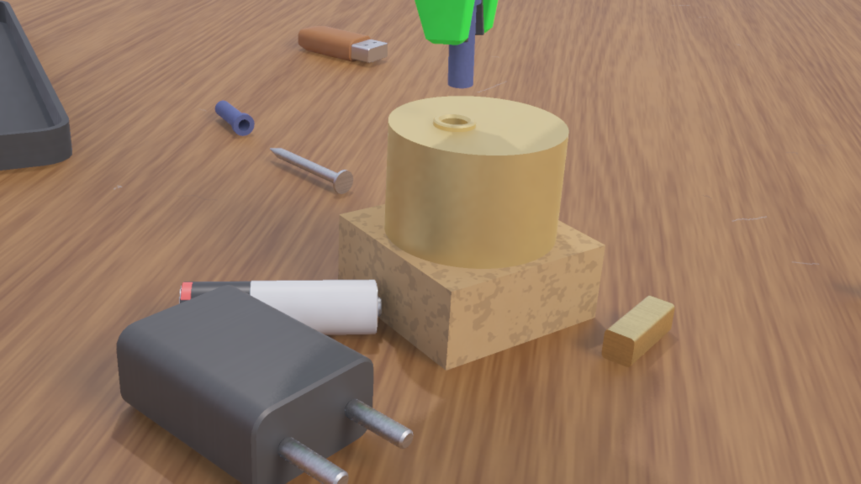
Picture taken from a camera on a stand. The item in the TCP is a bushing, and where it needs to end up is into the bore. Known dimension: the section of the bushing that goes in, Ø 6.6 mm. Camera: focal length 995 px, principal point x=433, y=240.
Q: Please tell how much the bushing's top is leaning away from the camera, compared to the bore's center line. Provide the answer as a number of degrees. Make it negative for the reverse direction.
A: -3
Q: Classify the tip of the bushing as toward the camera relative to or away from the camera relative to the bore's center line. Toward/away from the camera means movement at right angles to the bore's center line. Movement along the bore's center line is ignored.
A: away
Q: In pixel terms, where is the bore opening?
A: x=454, y=119
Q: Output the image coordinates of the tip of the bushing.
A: x=460, y=84
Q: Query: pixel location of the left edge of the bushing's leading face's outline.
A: x=447, y=83
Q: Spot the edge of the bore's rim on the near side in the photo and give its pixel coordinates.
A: x=454, y=123
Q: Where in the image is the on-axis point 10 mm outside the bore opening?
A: x=457, y=82
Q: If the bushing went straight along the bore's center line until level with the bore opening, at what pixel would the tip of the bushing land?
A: x=458, y=117
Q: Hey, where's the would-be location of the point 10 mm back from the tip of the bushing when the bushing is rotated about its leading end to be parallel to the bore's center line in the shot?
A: x=463, y=45
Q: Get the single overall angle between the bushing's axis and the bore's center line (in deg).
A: 4°
